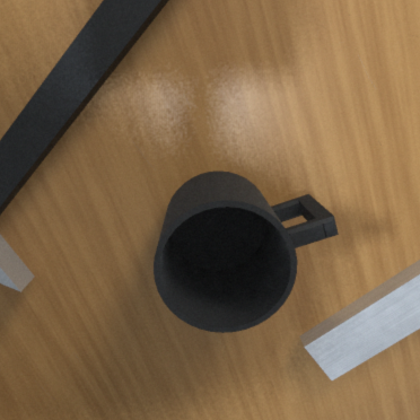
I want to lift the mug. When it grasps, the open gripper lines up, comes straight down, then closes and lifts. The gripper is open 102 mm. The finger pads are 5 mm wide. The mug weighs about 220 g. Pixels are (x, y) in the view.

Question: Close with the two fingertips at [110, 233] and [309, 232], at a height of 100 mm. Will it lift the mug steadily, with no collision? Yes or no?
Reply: No
